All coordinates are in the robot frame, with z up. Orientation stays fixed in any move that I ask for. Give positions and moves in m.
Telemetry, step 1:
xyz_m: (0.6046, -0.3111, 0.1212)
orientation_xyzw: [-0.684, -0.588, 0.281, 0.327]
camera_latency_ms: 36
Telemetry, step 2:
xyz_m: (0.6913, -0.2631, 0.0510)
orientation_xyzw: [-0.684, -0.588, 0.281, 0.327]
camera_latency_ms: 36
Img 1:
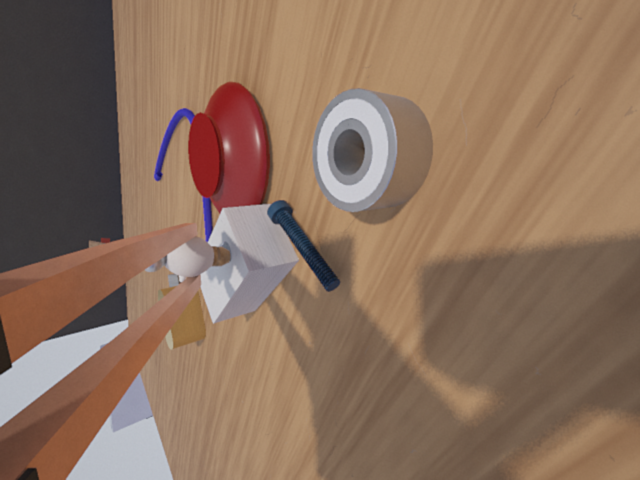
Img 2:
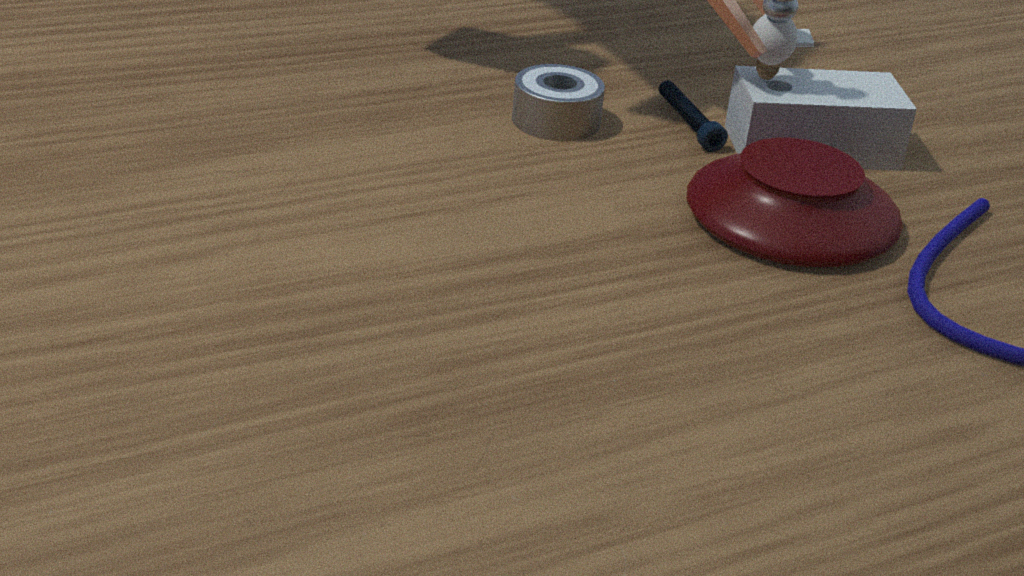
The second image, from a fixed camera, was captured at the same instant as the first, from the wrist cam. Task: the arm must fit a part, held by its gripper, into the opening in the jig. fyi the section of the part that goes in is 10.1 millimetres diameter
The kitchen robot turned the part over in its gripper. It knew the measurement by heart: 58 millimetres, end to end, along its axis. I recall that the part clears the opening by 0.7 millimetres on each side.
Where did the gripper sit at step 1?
(0.6046, -0.3111, 0.1212)
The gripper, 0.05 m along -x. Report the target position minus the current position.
(-0.0500, 0.0000, 0.0000)
